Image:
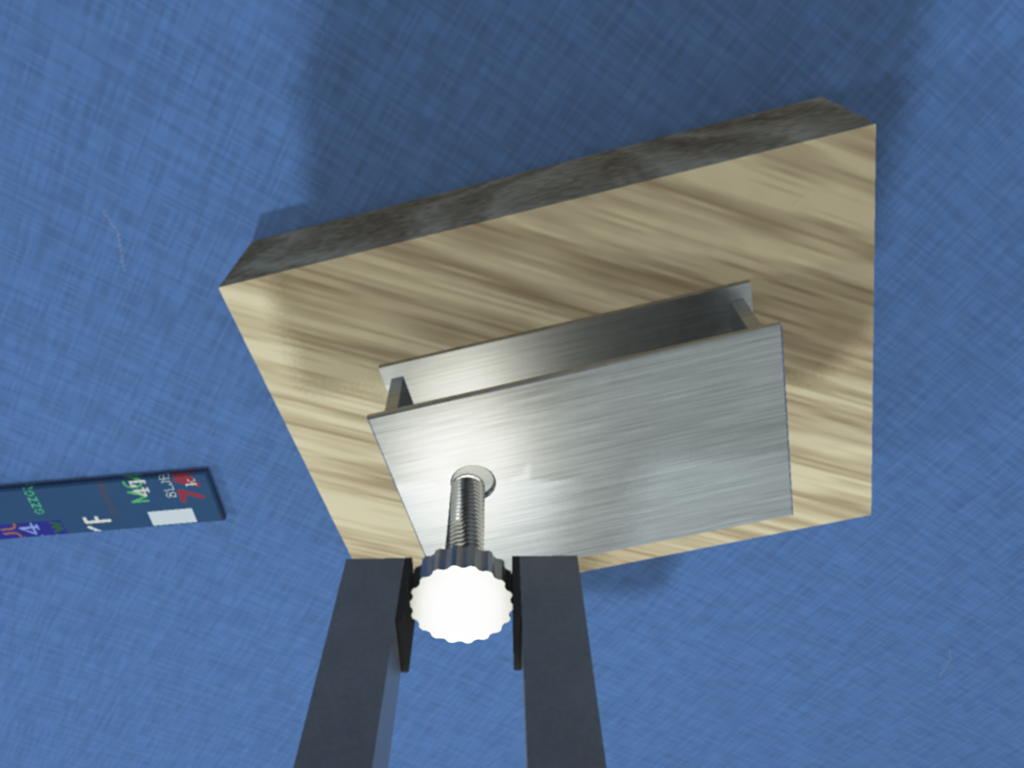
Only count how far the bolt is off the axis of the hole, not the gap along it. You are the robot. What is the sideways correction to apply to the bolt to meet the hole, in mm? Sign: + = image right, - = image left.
+1.1 mm
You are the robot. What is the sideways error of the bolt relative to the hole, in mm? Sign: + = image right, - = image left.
-1.1 mm
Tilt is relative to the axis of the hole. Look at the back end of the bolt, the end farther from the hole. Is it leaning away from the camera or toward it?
Toward it
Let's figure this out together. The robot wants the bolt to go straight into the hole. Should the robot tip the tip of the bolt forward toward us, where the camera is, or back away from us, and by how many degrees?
Forward toward us, 2 degrees.
